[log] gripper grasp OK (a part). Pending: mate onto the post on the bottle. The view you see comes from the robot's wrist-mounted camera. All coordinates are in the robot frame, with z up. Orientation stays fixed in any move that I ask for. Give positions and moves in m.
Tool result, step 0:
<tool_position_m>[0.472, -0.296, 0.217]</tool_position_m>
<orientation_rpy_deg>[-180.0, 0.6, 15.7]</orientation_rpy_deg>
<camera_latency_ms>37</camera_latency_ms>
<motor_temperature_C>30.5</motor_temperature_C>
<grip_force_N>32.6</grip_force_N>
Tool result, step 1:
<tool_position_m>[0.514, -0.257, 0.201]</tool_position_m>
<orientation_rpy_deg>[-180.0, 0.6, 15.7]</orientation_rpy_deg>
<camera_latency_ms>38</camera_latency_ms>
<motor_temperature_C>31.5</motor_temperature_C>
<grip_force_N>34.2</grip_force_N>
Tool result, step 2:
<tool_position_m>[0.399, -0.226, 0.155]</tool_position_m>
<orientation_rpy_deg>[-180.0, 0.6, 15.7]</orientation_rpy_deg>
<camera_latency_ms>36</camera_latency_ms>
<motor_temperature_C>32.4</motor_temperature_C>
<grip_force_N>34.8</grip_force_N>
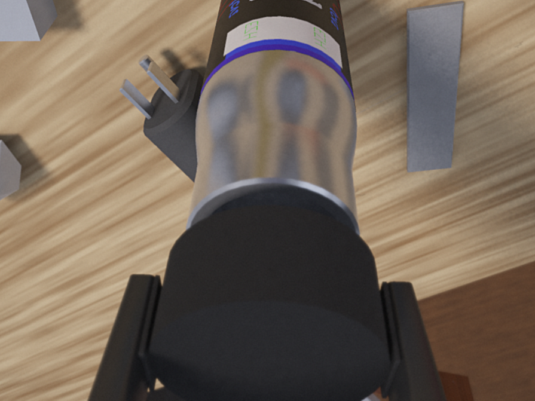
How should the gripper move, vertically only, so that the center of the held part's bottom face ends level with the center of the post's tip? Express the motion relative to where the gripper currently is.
[0.000, 0.000, -0.008]

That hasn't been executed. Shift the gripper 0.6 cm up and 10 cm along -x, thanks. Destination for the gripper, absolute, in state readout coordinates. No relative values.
[0.299, -0.226, 0.161]

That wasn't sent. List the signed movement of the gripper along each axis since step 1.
[-0.115, 0.031, -0.046]
